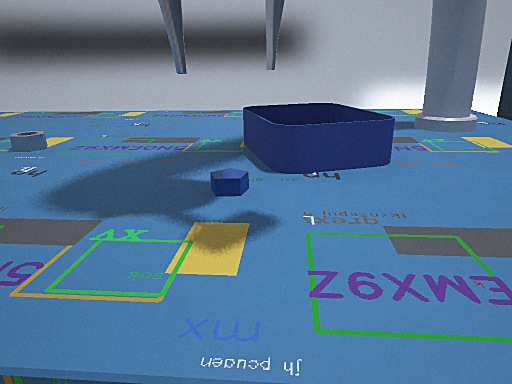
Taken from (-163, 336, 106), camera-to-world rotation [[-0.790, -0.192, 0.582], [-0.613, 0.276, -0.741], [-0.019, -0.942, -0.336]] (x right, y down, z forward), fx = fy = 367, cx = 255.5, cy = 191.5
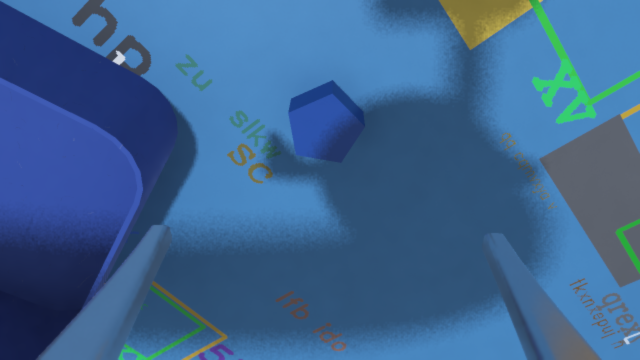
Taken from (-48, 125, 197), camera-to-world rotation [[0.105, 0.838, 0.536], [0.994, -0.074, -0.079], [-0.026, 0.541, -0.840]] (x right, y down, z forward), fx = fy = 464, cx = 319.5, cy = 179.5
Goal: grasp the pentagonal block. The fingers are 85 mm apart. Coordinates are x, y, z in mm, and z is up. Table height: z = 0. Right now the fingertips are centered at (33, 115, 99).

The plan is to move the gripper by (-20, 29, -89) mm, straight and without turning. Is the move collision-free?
Yes

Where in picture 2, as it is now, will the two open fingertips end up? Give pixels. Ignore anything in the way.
(292, 49) and (502, 53)

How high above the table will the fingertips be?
9 mm
